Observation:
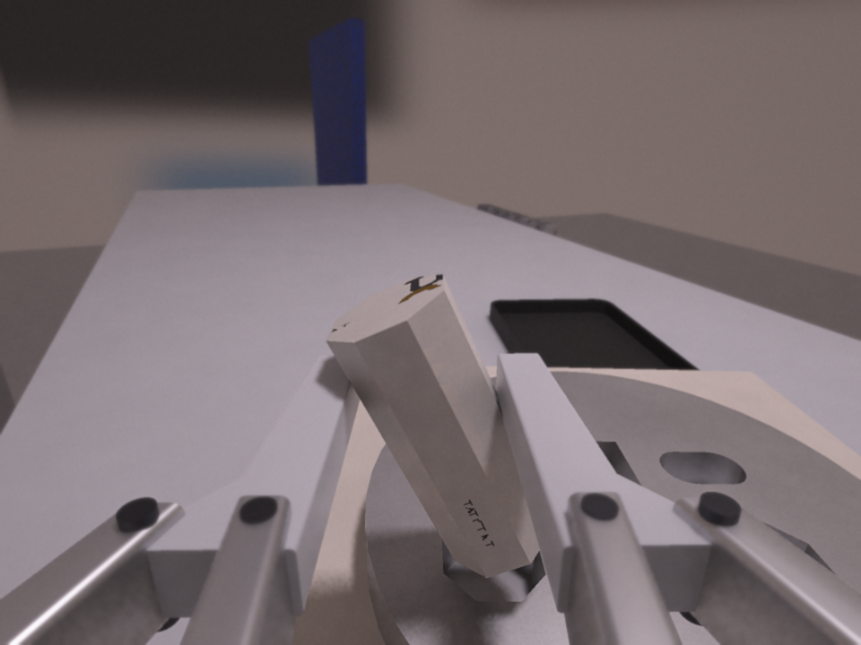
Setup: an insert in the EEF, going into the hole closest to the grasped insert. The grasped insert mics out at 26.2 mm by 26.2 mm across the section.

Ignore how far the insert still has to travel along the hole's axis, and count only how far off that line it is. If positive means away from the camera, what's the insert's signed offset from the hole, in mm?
-1.8 mm
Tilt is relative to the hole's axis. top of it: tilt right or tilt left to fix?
right
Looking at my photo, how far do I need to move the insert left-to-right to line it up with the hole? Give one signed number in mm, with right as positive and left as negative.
-1.4 mm
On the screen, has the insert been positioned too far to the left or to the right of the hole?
It has been positioned too far to the right.
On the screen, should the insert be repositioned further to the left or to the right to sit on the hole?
It should be repositioned further to the left.
